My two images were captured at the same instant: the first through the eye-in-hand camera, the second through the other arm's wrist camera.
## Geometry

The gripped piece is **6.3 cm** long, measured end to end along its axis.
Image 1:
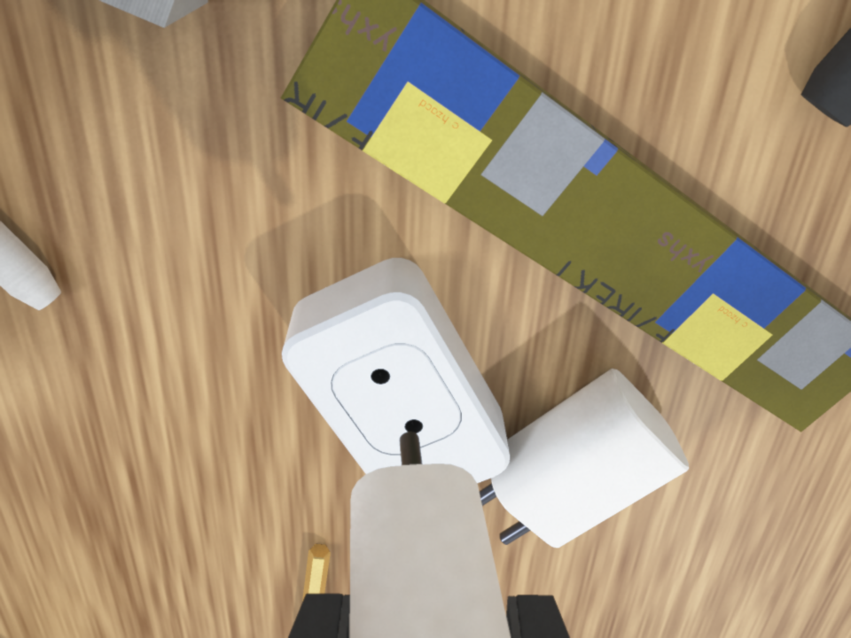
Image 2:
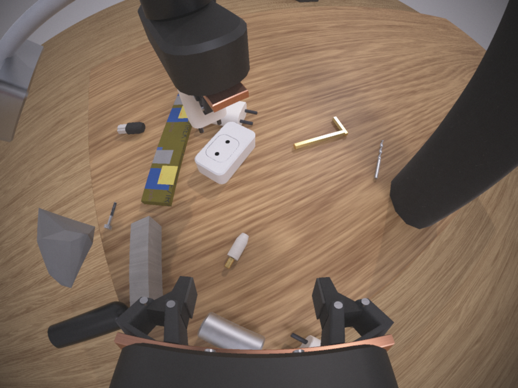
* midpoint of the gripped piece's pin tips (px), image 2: [210, 127]
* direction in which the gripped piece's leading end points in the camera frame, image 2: [0.06, 0.47, 0.88]
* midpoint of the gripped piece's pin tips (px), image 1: [409, 471]
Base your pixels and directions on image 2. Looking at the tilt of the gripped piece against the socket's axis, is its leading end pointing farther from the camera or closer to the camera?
closer
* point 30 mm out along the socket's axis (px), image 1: [396, 482]
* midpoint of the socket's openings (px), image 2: [222, 147]
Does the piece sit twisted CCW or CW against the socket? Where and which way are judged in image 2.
It sits twisted 27° CW.
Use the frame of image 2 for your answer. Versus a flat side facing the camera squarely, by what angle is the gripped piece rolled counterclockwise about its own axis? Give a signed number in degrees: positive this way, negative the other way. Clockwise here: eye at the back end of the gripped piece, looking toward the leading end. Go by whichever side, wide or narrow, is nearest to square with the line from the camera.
12
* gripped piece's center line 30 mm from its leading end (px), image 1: [420, 582]
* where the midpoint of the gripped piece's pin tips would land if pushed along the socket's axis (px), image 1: [409, 381]
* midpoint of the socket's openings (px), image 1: [397, 402]
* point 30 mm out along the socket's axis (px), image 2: [218, 129]
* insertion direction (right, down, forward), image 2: [0.00, 0.43, 0.90]
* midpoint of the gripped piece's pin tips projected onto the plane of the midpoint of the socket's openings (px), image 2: [215, 148]
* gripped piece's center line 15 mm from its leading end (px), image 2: [207, 116]
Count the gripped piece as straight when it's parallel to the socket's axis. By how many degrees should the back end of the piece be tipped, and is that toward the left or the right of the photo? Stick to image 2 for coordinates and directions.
3°, toward the right.
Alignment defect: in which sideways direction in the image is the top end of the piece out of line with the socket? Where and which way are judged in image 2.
Left
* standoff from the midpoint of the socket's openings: 33.6 mm
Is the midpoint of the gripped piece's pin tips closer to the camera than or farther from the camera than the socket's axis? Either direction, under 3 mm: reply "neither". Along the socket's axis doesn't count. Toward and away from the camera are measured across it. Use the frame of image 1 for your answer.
closer
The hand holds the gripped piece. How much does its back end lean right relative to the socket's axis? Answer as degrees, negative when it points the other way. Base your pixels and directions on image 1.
4
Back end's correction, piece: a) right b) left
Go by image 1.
b
